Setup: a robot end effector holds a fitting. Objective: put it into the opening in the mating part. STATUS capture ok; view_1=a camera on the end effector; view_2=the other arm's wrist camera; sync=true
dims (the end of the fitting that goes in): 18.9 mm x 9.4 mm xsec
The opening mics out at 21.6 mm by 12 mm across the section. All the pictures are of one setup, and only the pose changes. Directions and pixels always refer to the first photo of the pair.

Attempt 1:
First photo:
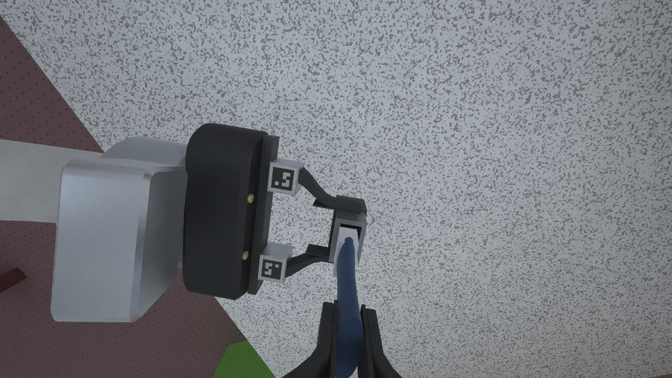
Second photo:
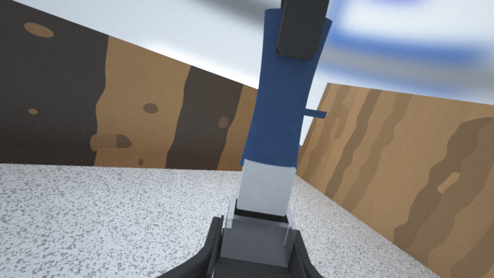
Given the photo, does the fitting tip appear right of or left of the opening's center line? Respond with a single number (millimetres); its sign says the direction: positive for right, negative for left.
-1.4
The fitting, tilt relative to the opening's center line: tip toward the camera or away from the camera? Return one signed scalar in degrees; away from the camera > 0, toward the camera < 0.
0
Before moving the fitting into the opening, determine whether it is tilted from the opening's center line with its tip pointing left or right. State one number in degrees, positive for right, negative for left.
0
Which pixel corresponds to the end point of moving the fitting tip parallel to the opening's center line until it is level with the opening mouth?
[345, 241]
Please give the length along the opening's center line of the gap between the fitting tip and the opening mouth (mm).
2.8 mm

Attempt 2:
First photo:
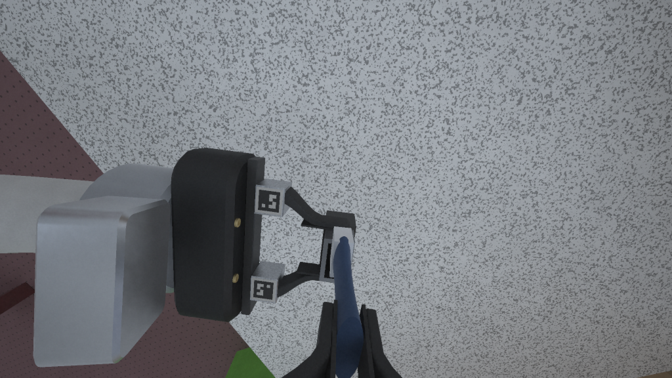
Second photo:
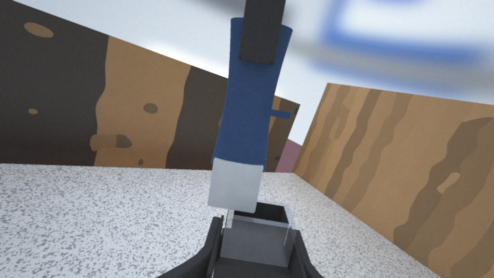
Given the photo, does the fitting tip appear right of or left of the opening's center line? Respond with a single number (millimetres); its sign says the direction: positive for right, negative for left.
+1.8
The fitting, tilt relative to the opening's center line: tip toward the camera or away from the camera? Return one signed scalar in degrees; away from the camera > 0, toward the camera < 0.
0
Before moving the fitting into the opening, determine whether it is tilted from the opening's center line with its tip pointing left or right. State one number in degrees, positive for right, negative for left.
-2
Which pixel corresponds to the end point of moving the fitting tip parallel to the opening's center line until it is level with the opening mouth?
[340, 242]
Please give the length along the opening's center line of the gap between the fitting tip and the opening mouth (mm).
0.3 mm

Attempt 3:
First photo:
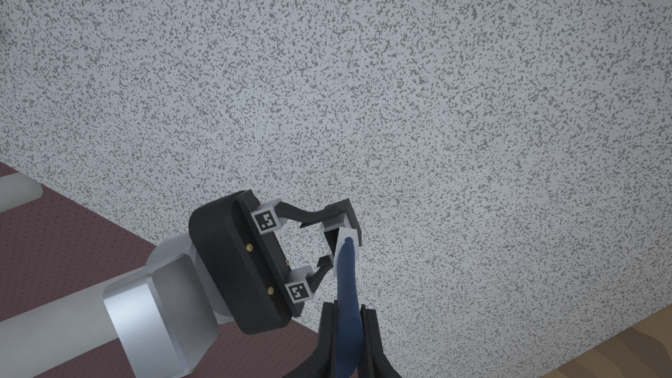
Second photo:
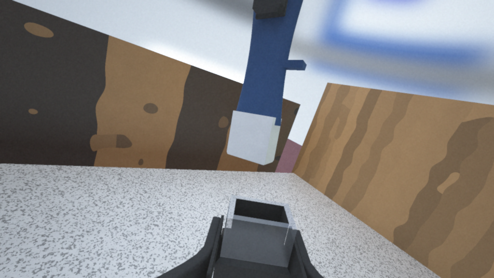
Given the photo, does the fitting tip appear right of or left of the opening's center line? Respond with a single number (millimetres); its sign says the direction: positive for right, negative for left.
+3.9
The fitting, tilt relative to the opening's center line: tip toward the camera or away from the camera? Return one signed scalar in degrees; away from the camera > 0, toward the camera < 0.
+2
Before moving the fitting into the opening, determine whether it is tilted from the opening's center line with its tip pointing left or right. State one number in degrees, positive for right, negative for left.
-4
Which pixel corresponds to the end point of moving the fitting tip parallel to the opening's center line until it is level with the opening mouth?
[347, 229]
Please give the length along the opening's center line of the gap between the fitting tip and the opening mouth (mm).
18.6 mm

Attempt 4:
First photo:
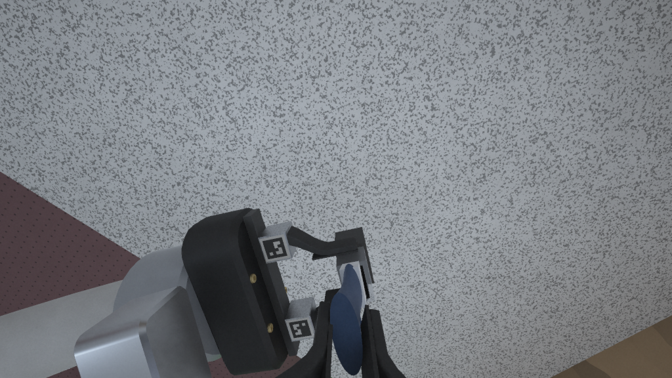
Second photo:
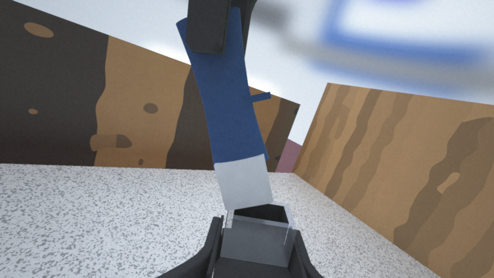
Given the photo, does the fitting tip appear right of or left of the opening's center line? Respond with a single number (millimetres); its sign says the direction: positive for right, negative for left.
-0.9
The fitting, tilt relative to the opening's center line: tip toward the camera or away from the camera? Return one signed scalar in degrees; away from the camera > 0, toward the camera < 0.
+21
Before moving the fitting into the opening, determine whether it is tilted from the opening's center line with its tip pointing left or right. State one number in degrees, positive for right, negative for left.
+3
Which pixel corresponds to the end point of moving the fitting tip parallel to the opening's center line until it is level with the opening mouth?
[353, 276]
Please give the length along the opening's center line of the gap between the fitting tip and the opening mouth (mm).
3.5 mm

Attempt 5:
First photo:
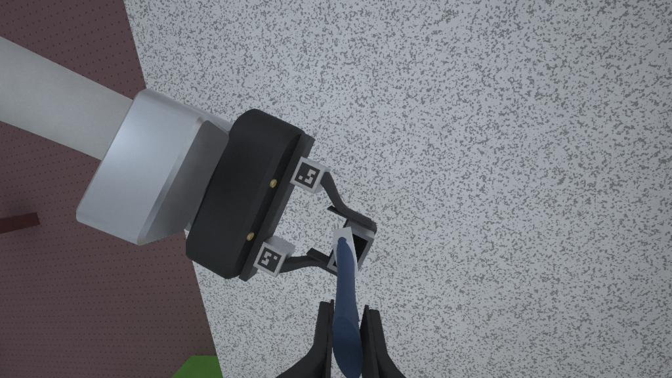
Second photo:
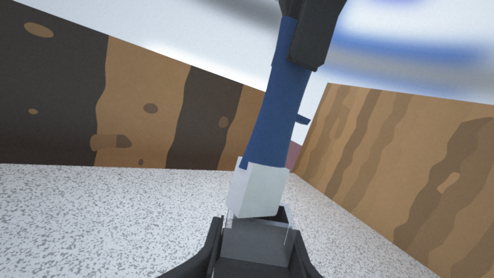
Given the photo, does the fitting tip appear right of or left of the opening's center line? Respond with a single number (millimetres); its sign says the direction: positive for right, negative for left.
-4.2
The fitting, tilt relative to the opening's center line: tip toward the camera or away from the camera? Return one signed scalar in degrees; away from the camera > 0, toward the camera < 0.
-8
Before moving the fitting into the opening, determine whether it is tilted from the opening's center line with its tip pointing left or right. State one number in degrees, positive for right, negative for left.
-8
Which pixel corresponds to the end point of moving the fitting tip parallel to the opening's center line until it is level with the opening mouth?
[345, 242]
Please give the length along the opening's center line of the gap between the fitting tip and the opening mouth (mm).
2.2 mm

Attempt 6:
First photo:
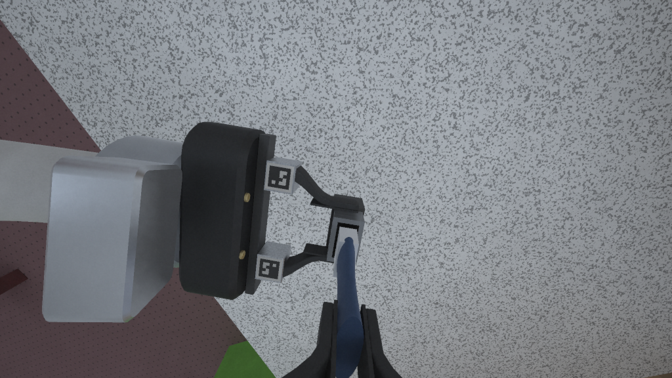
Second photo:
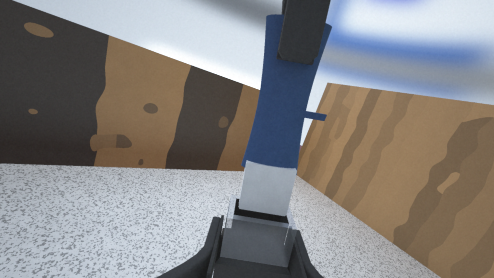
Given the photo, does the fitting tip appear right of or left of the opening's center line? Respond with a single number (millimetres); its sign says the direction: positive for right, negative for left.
0.0
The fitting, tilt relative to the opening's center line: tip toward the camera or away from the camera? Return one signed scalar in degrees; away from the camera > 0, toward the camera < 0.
0
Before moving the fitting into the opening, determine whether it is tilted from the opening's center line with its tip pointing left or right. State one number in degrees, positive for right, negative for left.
0
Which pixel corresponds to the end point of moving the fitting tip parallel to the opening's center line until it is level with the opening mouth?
[345, 241]
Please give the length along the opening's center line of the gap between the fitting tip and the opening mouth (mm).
1.9 mm
